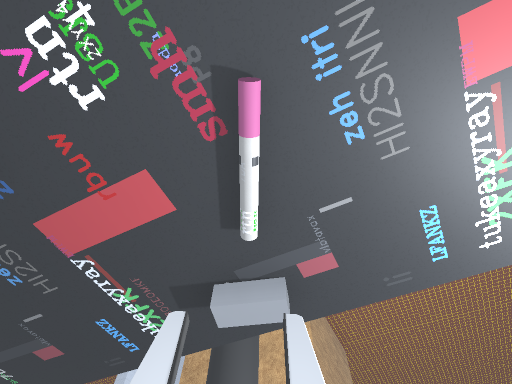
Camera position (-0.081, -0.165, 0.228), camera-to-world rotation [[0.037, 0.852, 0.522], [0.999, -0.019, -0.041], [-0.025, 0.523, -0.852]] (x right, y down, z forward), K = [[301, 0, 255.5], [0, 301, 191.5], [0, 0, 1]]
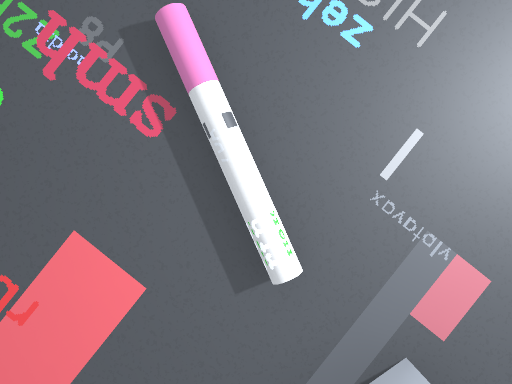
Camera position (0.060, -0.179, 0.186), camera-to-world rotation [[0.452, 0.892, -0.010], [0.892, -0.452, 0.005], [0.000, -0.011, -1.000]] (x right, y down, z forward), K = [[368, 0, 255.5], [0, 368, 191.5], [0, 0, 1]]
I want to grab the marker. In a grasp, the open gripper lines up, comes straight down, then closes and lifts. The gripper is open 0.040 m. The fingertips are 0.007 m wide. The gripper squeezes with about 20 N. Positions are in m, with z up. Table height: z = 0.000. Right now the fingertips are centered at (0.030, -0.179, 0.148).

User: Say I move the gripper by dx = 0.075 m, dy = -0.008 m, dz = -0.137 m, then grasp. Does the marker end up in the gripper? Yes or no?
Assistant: No
